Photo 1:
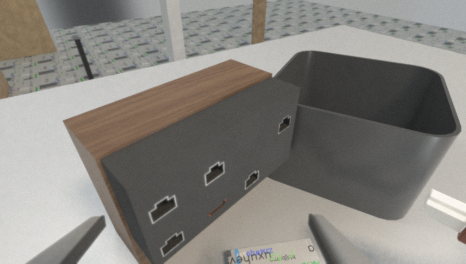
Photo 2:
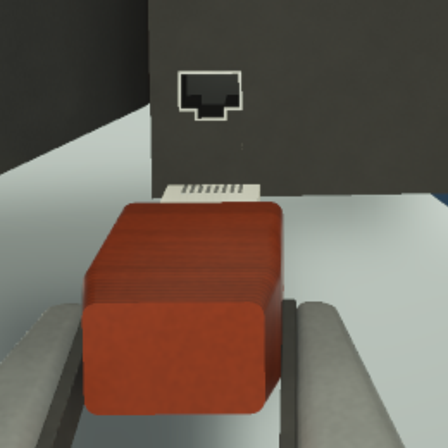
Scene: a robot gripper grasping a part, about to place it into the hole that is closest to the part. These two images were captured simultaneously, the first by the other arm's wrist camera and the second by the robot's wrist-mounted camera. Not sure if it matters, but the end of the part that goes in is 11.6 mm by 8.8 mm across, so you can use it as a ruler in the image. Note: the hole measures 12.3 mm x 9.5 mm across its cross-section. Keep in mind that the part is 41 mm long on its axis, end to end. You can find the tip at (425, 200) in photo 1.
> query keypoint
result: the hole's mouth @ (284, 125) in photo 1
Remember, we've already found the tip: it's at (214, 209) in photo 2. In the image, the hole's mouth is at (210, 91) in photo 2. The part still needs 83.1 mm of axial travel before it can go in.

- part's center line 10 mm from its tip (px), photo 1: (452, 212)
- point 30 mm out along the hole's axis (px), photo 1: (326, 144)
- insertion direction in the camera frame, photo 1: [-0.71, -0.41, 0.57]
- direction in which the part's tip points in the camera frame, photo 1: [-0.73, -0.40, 0.55]
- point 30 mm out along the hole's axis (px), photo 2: (200, 121)
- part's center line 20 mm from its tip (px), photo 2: (198, 267)
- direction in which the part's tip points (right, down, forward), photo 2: [0.00, -0.07, 1.00]
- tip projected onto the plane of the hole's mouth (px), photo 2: (234, 90)
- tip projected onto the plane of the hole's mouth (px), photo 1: (279, 128)
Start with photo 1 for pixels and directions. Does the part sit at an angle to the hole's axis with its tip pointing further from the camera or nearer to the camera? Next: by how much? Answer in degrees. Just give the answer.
1 deg nearer
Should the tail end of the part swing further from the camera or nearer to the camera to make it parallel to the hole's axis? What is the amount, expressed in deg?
1 deg nearer
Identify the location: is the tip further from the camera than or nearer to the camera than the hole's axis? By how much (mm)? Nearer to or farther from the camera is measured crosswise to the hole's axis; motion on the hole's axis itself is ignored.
4.1 mm nearer
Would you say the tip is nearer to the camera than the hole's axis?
yes
